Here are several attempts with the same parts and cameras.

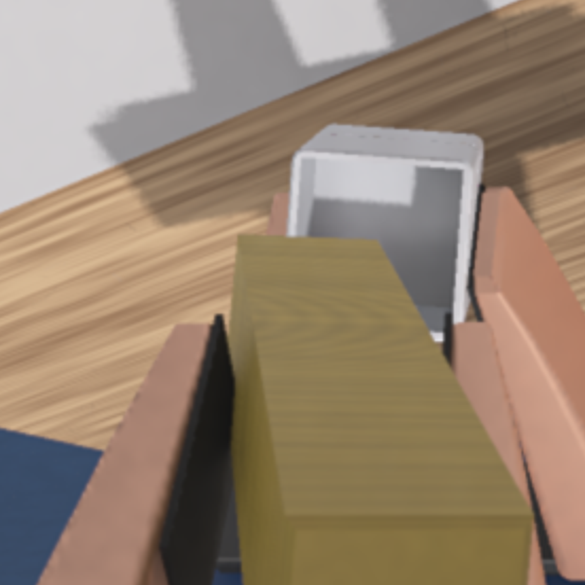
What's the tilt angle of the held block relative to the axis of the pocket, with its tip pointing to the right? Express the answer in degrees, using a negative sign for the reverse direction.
-15
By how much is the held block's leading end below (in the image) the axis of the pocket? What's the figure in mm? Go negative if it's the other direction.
0.5
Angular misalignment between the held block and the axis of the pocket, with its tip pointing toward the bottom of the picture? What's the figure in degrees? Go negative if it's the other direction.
-1
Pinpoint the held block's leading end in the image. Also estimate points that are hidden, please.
[301, 304]
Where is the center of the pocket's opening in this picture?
[376, 245]

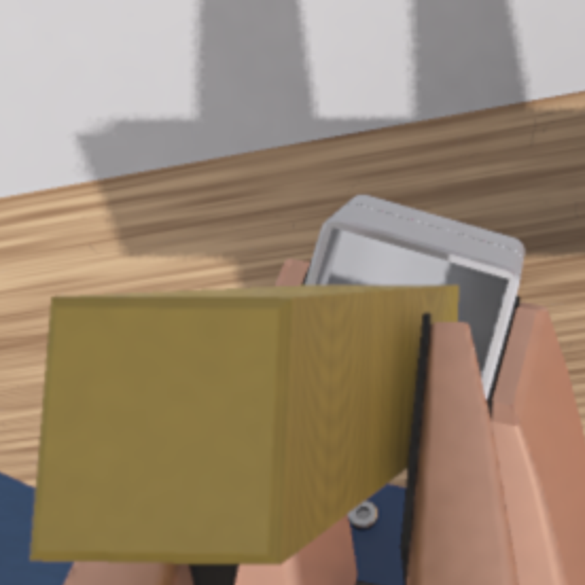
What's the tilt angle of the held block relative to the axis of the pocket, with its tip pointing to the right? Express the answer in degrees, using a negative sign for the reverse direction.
4
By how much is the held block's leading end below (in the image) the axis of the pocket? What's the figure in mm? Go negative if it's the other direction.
0.3
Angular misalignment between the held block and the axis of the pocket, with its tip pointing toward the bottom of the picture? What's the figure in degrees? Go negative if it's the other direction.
9
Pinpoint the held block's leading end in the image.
[389, 356]
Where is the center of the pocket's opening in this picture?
[394, 344]

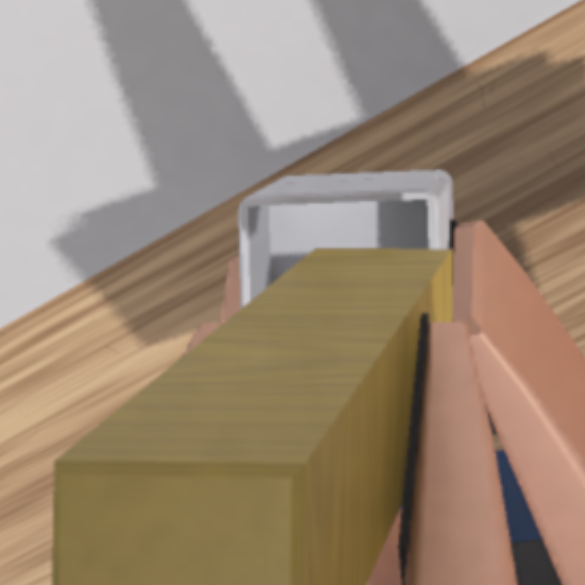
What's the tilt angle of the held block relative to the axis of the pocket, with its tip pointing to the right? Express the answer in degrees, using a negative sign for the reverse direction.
2
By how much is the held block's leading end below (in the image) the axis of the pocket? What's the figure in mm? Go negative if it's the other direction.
0.9
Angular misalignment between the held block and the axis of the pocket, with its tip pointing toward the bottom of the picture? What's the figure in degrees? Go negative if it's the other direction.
-1
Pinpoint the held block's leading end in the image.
[384, 317]
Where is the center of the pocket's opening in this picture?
[340, 294]

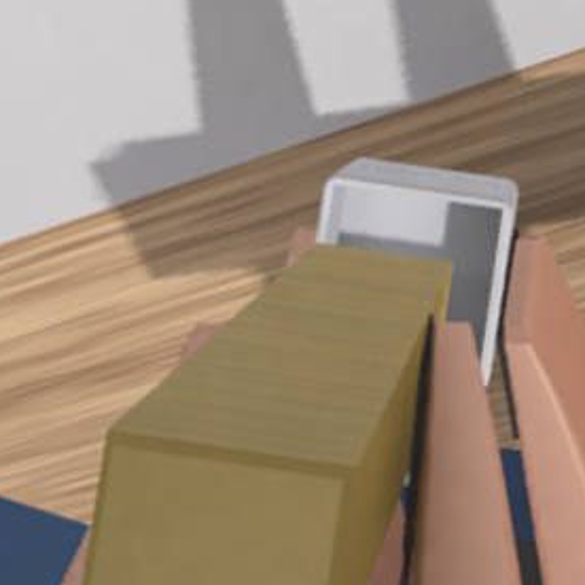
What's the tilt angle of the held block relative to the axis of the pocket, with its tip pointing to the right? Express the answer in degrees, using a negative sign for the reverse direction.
0
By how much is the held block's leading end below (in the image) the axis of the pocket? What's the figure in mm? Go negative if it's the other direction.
1.1
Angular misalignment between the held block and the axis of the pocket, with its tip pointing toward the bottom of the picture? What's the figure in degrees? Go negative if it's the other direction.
0
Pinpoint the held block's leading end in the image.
[375, 320]
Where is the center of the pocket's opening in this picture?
[405, 283]

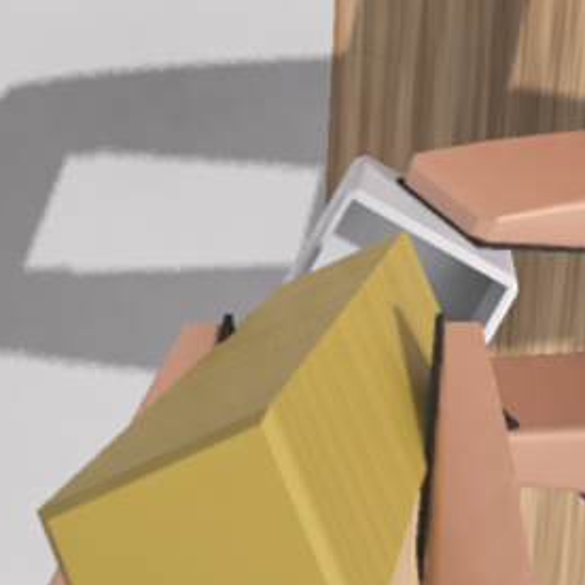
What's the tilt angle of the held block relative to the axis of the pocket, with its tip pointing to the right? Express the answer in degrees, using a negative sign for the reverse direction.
5
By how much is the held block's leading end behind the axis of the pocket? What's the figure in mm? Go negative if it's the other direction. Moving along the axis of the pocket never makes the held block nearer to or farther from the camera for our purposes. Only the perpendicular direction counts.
-2.4
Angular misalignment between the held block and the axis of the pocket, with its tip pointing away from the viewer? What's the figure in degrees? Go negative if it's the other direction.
4
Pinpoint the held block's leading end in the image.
[370, 320]
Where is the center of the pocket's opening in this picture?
[384, 322]

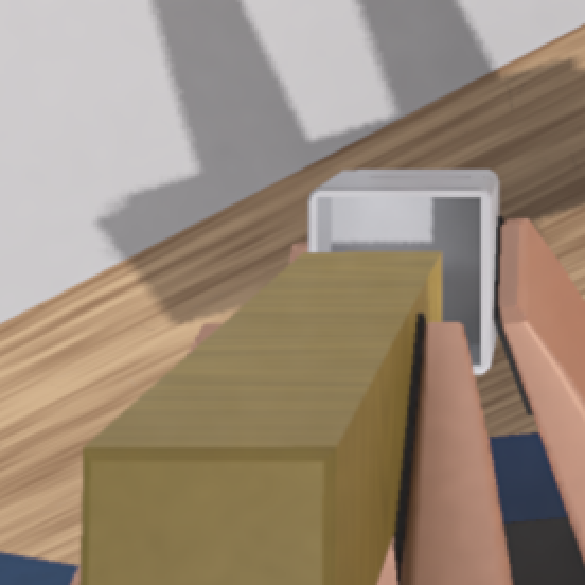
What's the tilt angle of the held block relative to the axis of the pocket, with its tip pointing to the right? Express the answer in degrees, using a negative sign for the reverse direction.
0
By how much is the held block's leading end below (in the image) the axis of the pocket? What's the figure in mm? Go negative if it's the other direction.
0.0
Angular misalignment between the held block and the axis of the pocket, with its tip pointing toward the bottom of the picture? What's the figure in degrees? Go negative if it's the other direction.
0
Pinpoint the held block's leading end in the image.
[373, 320]
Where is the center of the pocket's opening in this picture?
[398, 280]

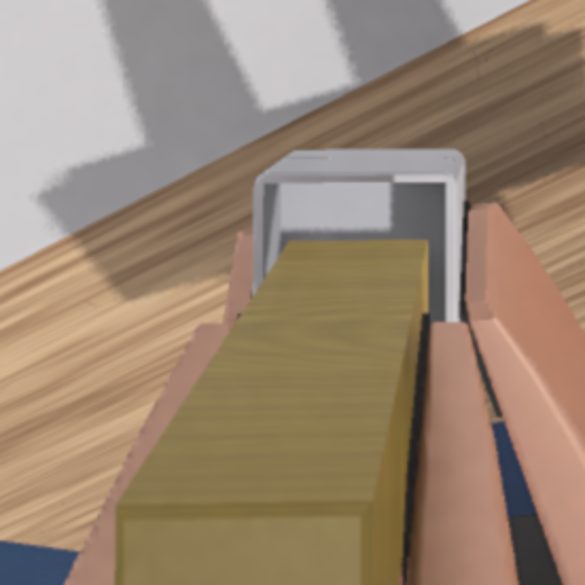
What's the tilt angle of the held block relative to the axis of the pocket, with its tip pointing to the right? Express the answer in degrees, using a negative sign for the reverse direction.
-1
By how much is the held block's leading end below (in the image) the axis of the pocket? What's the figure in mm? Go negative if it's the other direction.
2.4
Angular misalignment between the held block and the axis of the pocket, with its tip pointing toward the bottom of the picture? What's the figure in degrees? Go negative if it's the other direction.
-2
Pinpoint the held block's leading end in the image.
[359, 308]
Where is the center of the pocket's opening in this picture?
[354, 275]

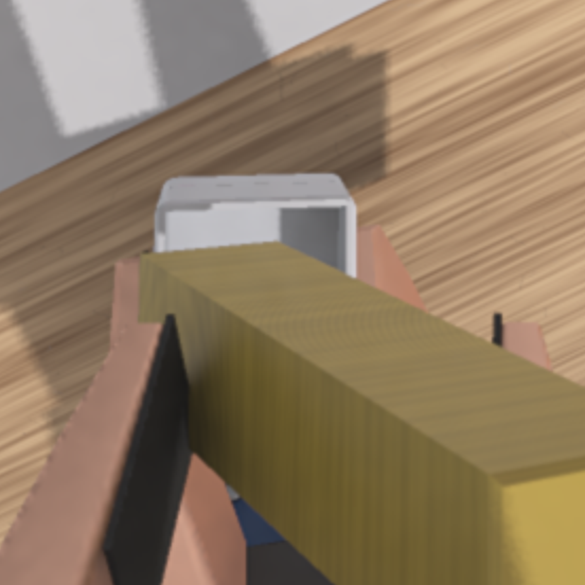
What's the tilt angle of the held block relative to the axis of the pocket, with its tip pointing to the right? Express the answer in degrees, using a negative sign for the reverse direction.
-19
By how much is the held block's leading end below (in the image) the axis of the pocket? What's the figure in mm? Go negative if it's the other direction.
-1.0
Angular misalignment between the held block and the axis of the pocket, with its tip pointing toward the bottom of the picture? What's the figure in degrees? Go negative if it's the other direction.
-2
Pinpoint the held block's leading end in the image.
[206, 317]
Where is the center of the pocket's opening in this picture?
[255, 299]
